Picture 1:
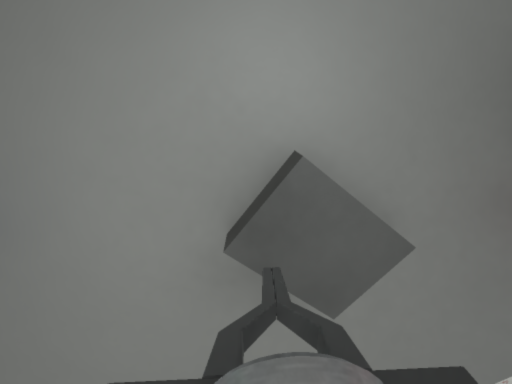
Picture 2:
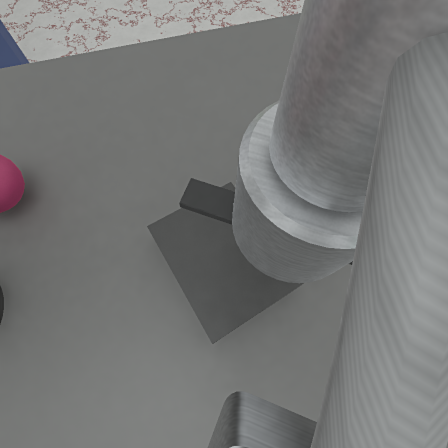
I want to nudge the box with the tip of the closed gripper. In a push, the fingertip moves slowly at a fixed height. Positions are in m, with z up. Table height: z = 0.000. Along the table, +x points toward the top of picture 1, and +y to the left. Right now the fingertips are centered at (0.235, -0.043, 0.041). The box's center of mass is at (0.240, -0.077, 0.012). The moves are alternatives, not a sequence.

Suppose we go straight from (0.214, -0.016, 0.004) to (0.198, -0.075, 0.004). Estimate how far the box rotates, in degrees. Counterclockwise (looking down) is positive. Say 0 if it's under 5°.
13

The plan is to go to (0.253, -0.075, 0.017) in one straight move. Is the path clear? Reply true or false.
false

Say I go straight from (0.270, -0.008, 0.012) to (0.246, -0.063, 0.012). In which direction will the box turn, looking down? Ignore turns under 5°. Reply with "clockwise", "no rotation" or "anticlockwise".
no rotation

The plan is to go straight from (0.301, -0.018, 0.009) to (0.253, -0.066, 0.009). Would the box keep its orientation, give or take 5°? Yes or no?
Yes

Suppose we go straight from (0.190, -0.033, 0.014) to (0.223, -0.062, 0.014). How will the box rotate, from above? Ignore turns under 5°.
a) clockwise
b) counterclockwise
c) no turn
c

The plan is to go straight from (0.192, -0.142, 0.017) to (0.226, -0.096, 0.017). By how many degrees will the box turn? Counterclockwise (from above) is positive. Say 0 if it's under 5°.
0

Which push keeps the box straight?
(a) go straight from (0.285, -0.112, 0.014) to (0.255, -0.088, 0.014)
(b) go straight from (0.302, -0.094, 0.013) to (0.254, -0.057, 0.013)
(a)
